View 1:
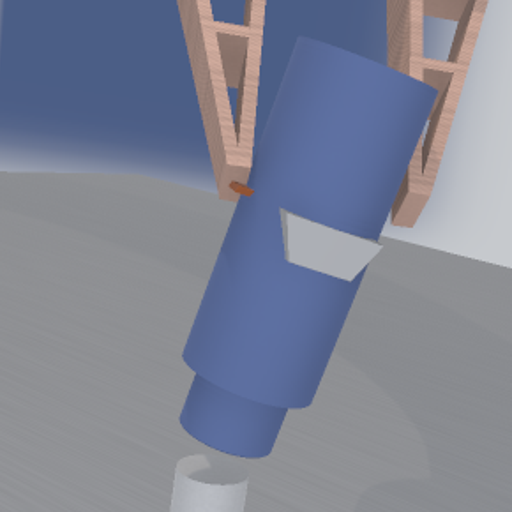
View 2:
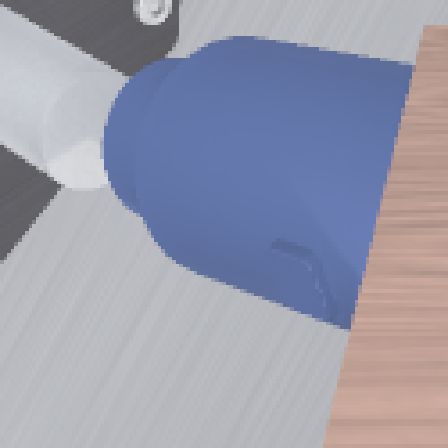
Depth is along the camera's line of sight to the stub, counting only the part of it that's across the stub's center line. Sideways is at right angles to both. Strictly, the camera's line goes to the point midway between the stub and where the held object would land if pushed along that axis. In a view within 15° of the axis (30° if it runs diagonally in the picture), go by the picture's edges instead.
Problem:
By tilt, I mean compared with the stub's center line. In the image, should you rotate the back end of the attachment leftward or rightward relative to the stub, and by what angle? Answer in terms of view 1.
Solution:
Leftward, 12°

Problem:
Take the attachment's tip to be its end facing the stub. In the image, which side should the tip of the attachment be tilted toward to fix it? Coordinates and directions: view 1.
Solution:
Right

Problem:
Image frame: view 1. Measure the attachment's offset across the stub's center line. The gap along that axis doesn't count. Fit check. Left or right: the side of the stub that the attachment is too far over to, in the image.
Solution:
Right

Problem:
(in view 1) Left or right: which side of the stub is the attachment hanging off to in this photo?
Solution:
right

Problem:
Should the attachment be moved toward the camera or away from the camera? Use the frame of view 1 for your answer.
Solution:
away from the camera

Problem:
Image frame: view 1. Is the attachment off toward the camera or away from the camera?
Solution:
toward the camera
